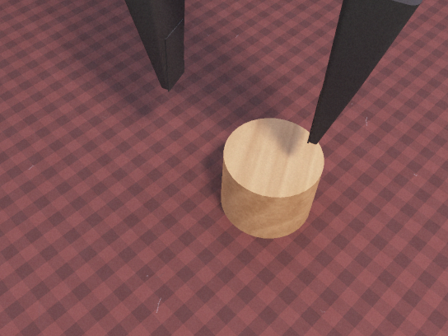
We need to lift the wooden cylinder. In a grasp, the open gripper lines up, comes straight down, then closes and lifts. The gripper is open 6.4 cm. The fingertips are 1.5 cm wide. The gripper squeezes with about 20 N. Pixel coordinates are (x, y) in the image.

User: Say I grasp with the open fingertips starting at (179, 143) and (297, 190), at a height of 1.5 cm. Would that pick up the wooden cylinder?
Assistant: No
